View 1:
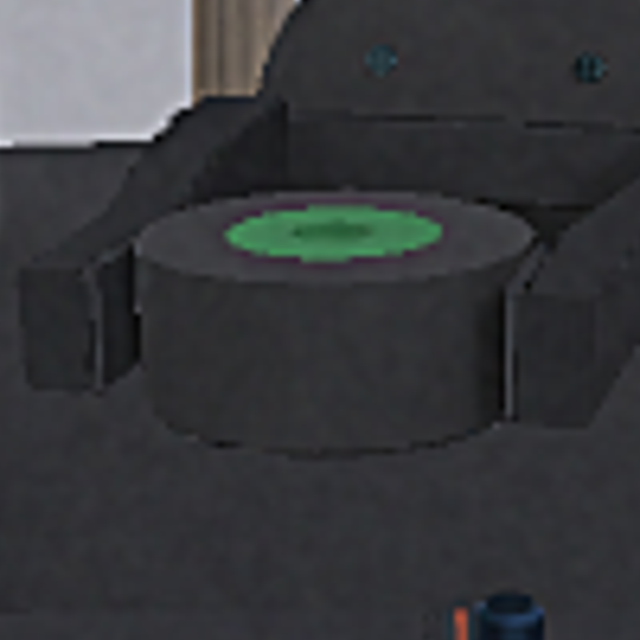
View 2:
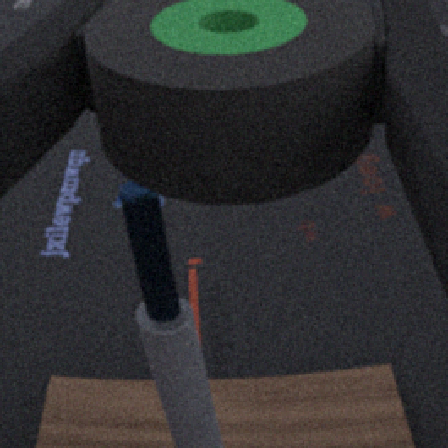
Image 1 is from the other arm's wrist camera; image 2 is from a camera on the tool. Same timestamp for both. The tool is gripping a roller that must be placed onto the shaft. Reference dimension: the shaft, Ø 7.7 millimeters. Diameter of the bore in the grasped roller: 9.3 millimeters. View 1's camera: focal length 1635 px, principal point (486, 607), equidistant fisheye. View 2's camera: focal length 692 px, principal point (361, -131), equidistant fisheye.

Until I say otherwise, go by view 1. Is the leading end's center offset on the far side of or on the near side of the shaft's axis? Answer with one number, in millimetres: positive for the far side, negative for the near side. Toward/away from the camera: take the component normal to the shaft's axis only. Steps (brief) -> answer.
View 1: leading end at (336, 389), shaft at (509, 603)
View 2: leading end at (236, 126), shaft at (138, 187)
Let g be the gap along the axis, d the offset away from view 1's camera, and s the offset to the right in view 1
s ≈ -19.9 mm
In view 1 it looks 24.1 mm out along the axis: 0.89 g + 0.45 d + 0.03 s = 24.1
In view 2 it looks 7.5 mm out along the axis: 0.82 g - 0.57 d + 0.09 s = 7.5
Solving: g = 20.8 mm, d = 13.7 mm
Final answer: 13.7
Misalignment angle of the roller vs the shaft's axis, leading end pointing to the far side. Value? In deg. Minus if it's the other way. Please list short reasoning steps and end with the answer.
If it were straight, the roller would be seen about 71° from end-on
It's seen about 71° from end-on
Its rear end leans 71 - 71 = 0°
Final answer: 0
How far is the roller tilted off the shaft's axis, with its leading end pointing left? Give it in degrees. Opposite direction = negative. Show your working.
Leading end at (336, 389)
10 mm back along its center line: (334, 306)
If it were straight, that would be at (334, 306)
The difference has a component of 0.0 px left
At about 8.82 px/mm, that's 0.0 / 8.82 = 0.0 mm
Its rear end leans asin(0.0 / 10) = 0° that way
Final answer: 0
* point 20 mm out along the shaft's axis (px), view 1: (514, 438)
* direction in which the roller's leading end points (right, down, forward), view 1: [-0.02, 0.89, 0.45]
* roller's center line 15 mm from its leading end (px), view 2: (230, 43)
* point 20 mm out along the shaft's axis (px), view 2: (123, 97)
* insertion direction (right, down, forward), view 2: [0.00, 0.98, 0.18]
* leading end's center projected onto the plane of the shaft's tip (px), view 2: (246, 224)
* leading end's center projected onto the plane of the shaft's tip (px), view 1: (339, 553)
